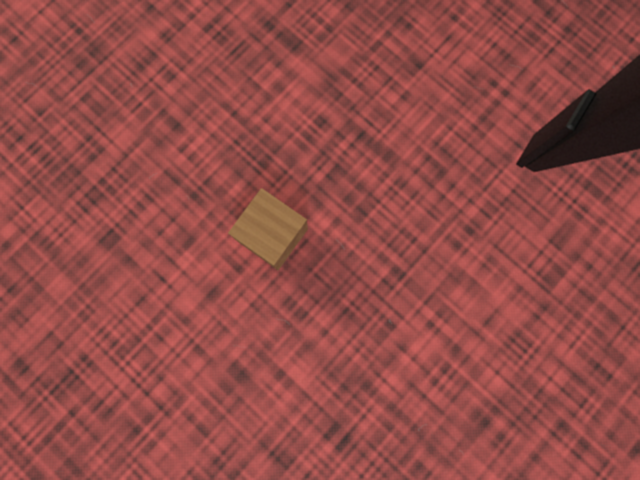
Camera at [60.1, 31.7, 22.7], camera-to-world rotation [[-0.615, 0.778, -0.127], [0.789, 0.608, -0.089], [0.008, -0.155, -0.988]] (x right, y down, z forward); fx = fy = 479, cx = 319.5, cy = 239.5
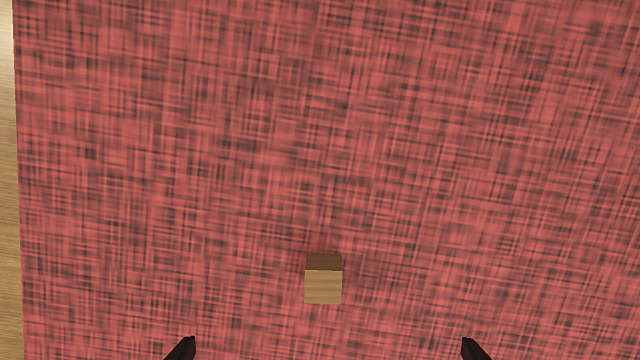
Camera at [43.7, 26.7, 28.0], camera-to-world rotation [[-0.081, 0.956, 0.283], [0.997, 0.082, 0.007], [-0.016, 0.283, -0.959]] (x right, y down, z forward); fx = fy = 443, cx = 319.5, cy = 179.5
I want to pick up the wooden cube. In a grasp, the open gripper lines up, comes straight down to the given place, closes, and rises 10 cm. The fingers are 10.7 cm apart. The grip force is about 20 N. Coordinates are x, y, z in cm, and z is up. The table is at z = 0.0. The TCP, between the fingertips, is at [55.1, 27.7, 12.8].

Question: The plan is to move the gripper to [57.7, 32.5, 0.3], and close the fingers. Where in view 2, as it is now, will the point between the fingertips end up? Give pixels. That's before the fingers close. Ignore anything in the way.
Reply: [393, 268]

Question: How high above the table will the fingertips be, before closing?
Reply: 0.3 cm

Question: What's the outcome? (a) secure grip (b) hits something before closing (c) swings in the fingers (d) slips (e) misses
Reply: b
